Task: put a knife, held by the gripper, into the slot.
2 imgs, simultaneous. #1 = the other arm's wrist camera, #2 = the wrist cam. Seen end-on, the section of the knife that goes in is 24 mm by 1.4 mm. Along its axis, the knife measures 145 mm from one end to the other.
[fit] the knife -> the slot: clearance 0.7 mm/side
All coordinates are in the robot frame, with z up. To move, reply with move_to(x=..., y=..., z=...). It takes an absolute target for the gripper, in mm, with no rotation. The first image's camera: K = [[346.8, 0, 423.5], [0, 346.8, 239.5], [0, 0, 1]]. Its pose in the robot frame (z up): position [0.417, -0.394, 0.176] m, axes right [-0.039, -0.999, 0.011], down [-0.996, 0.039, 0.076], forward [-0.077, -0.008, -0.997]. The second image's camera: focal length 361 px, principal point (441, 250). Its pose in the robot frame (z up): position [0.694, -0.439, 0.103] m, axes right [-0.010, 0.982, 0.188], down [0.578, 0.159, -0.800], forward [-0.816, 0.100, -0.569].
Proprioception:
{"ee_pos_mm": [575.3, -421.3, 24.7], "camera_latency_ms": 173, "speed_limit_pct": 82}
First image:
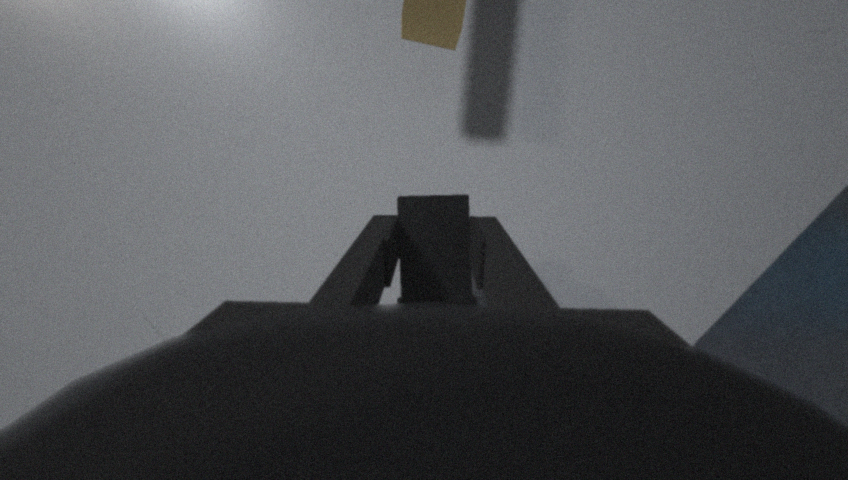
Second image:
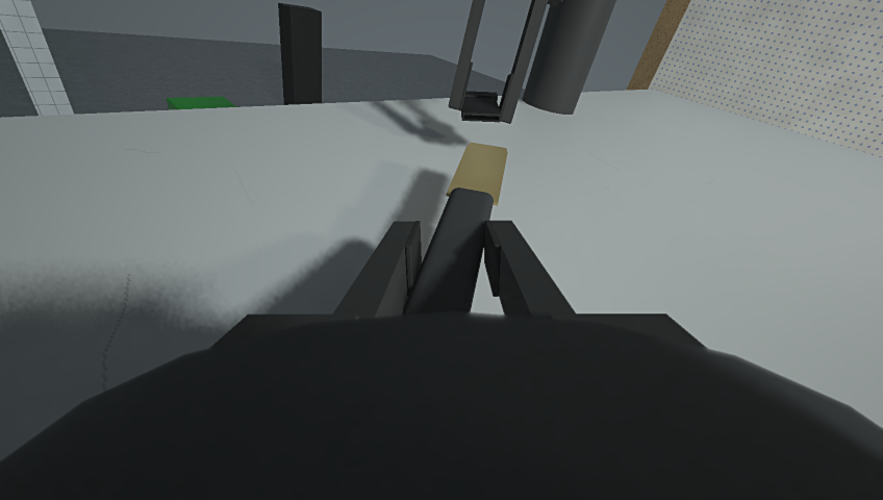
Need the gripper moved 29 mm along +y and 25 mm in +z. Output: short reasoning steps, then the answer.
Now at [575.3, -421.3, 24.7]
Move by [0.0, 29.0, 25.0]
x: 575.3 + 0.0 = 575.3
y: -421.3 + 29.0 = -392.3
z: 24.7 + 25.0 = 49.7
=> move_to(x=575.3, y=-392.3, z=49.7)

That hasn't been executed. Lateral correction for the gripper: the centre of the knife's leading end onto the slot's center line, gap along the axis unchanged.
move_to(x=575.2, y=-420.8, z=22.1)
